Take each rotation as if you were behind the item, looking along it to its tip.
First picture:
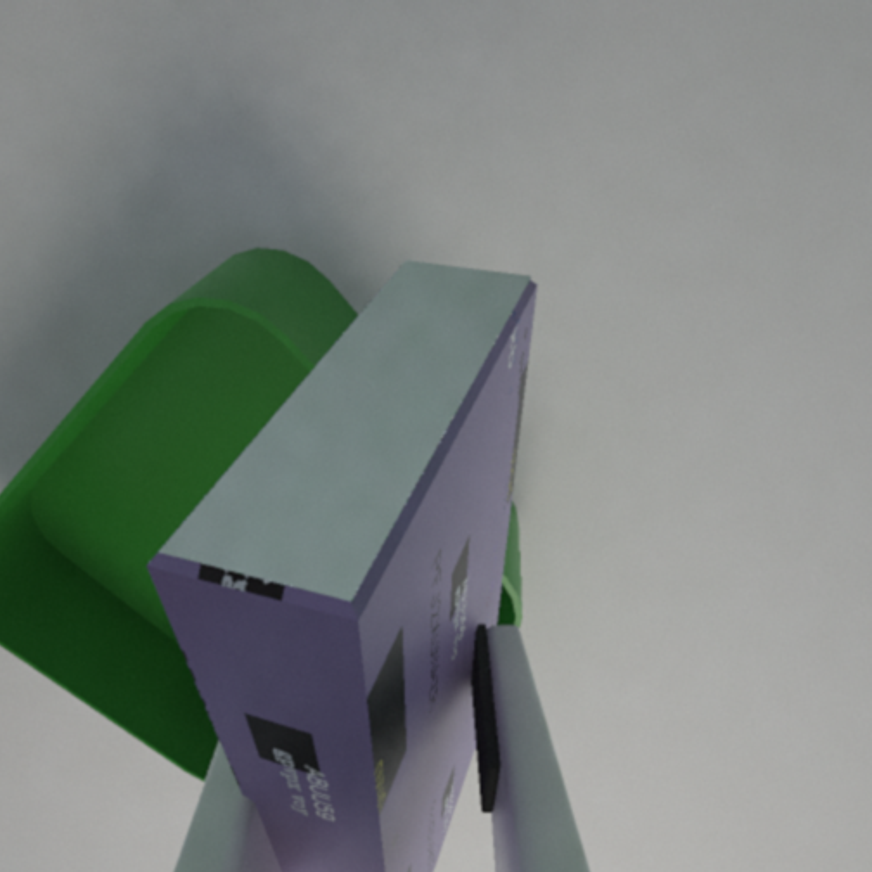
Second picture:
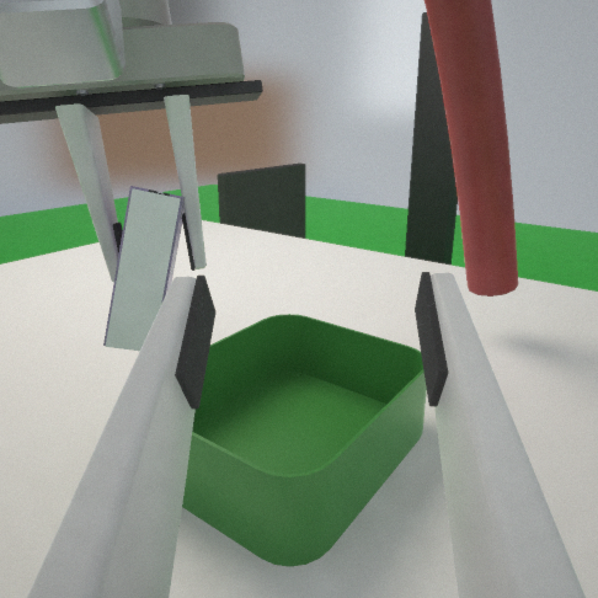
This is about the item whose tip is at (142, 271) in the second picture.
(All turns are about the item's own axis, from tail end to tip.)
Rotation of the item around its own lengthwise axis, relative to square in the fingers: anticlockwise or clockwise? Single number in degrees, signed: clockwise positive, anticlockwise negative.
-19.9
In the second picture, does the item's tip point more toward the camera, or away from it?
Toward
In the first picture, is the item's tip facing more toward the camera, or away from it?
Toward
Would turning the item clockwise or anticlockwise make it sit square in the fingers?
Clockwise
